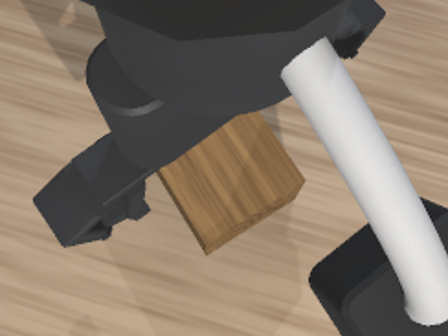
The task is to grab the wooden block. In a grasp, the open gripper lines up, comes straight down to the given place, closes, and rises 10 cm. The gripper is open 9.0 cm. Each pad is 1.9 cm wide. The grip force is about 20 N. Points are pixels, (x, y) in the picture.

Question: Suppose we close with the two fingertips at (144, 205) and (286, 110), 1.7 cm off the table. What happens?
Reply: It's held firmly, and lifts cleanly.
